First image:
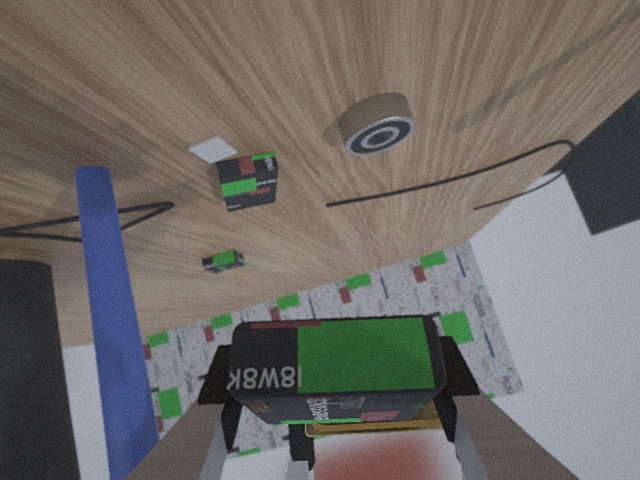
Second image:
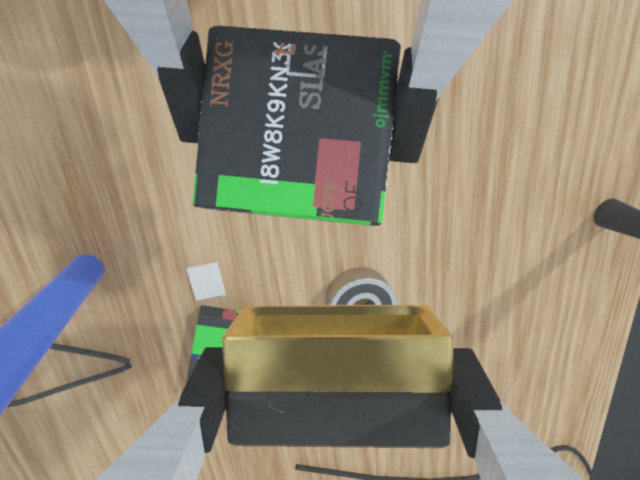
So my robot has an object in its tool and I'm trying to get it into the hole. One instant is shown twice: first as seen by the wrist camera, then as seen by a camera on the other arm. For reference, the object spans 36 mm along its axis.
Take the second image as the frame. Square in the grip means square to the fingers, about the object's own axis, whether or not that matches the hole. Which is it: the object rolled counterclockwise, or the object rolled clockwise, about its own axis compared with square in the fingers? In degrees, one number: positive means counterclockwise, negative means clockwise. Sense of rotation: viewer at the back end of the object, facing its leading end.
0
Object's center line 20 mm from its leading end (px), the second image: (298, 122)
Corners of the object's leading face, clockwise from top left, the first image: (265, 369), (405, 364), (413, 417), (263, 422)

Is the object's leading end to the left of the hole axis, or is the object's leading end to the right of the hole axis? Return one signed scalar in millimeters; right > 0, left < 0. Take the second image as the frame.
-9.6

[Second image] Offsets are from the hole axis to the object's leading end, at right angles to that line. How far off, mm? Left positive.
9.6 mm
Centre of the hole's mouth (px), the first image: (376, 394)

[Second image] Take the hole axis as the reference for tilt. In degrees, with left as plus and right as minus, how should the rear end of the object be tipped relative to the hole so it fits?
+7°

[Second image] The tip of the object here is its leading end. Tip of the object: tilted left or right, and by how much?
Left by 7°

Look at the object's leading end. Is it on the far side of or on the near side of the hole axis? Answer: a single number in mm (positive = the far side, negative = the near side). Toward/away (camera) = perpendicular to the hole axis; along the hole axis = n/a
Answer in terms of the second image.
0.2

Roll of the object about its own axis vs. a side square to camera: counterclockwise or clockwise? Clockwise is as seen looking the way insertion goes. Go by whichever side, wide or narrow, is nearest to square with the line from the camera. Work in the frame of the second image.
Clockwise

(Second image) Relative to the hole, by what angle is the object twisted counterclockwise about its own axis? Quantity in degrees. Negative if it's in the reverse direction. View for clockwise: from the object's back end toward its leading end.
-1

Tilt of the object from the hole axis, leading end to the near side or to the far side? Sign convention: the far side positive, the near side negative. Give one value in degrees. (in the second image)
-6

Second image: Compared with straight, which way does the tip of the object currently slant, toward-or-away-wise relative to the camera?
Toward the camera
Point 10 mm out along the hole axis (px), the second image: (335, 274)
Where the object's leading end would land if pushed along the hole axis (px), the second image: (291, 319)
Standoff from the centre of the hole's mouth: 22.5 mm
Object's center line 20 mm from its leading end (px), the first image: (335, 374)
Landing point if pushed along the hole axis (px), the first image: (345, 398)
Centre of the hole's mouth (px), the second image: (335, 319)
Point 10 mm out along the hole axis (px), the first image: (375, 392)
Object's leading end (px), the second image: (288, 217)
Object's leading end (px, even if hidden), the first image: (336, 392)

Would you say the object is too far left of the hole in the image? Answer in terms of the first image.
Yes

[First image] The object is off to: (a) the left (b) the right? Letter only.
a

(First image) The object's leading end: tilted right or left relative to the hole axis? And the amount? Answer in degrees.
6° left

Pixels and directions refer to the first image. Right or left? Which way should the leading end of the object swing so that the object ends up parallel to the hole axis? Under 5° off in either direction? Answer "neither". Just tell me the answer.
Right
